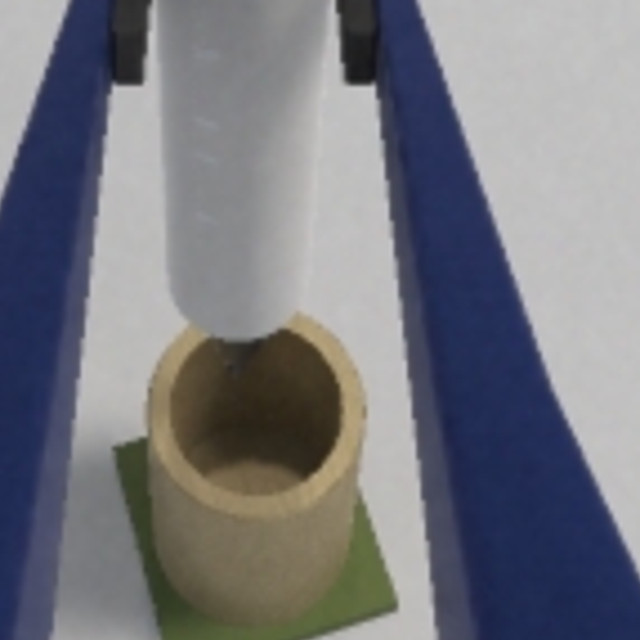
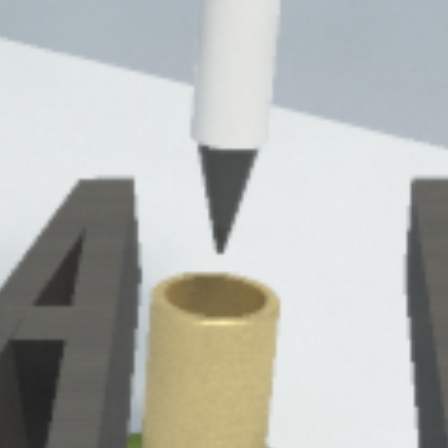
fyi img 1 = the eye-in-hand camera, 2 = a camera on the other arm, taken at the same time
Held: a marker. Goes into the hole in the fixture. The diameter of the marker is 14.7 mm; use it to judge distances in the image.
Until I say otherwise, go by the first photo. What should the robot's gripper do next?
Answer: Shift the marker 2.3 mm to the right. Then guide it straight in.

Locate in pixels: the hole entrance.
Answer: [256, 406]

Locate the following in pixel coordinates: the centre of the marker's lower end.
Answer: [236, 369]

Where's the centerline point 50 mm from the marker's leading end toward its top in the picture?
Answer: [240, 137]

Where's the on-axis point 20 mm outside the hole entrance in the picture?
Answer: [259, 328]

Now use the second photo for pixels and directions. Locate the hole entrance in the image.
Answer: [216, 296]

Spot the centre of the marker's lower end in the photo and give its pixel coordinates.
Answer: [219, 252]

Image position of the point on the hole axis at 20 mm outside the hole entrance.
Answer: [223, 199]

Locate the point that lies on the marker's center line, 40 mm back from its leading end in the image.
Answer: [235, 52]

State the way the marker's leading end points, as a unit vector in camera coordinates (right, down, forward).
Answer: [-0.09, 0.95, 0.31]

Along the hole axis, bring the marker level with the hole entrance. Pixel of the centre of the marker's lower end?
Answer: [216, 291]

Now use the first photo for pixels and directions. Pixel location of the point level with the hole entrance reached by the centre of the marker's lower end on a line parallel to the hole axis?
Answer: [236, 400]

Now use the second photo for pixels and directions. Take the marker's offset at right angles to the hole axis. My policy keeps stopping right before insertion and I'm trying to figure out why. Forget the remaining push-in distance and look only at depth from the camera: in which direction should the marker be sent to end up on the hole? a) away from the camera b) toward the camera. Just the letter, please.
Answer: b
